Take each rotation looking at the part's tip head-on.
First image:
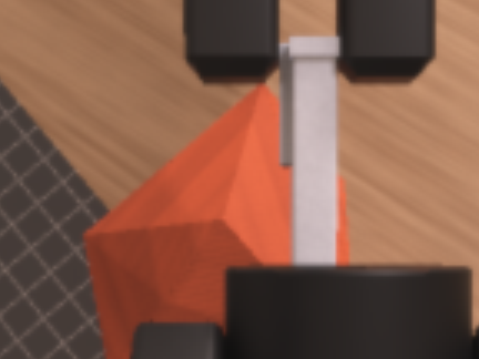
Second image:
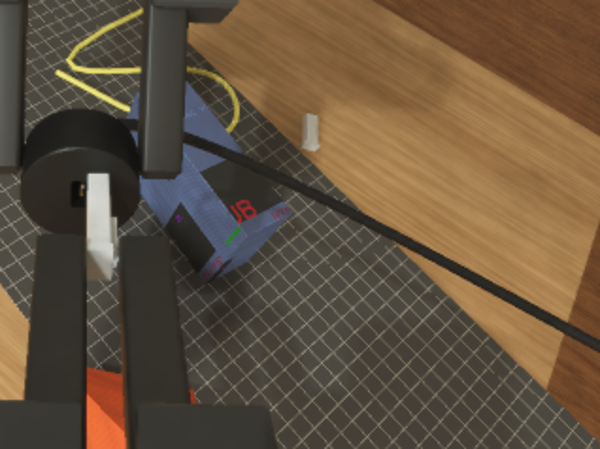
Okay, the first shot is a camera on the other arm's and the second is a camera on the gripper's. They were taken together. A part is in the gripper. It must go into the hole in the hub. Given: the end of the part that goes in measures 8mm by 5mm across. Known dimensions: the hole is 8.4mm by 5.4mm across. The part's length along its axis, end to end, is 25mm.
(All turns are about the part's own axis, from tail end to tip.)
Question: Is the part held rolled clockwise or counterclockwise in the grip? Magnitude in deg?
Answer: 0 degrees
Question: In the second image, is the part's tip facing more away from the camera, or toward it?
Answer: Away
